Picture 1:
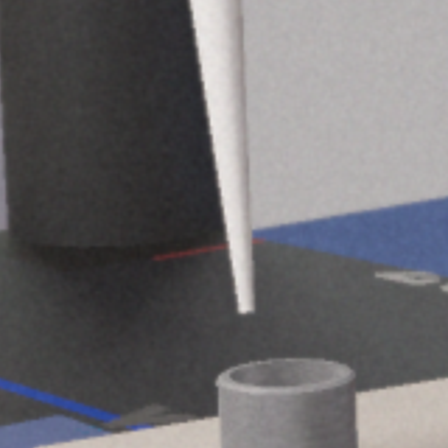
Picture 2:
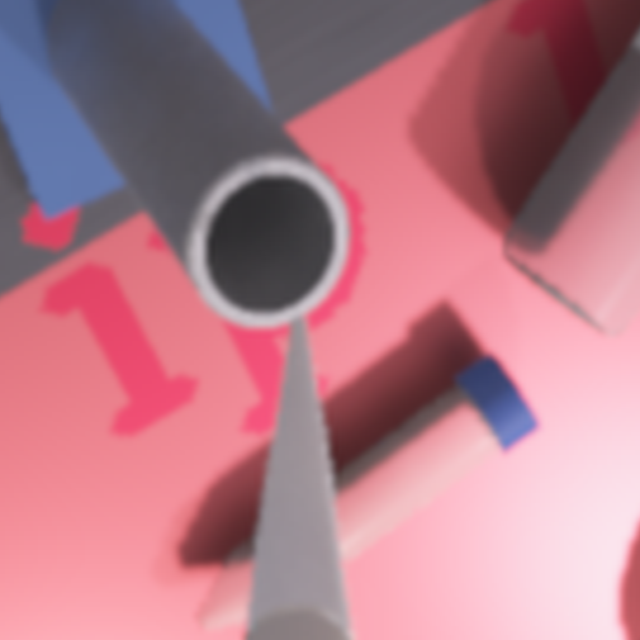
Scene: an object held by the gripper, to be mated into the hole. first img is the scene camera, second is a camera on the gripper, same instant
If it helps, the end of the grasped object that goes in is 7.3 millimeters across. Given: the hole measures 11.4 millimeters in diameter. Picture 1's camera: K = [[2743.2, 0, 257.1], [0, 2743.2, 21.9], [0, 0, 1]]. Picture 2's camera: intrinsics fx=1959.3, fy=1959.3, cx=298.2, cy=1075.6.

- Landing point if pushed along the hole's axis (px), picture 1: (250, 377)
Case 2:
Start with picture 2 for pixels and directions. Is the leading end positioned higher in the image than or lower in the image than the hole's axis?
Lower
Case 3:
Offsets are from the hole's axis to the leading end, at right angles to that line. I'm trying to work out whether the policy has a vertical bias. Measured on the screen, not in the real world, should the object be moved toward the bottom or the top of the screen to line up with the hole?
Top
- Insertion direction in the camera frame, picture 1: [0.04, 0.99, 0.10]
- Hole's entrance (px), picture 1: (286, 373)
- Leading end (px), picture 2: (298, 323)
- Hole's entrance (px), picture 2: (270, 245)
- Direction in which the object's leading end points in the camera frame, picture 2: [0.00, -0.69, 0.72]
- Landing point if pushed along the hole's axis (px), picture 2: (274, 290)
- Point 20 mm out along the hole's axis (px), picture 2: (348, 347)
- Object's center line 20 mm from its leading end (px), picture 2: (298, 438)
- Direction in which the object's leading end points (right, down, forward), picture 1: [0.10, 0.98, -0.20]
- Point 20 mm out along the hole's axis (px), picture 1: (277, 176)
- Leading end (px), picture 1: (247, 312)
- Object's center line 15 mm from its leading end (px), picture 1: (232, 163)
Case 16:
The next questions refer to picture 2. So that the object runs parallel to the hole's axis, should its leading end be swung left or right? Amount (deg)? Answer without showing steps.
17 degrees left
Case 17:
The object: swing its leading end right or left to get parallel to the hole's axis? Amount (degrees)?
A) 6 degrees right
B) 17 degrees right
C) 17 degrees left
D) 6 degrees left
C
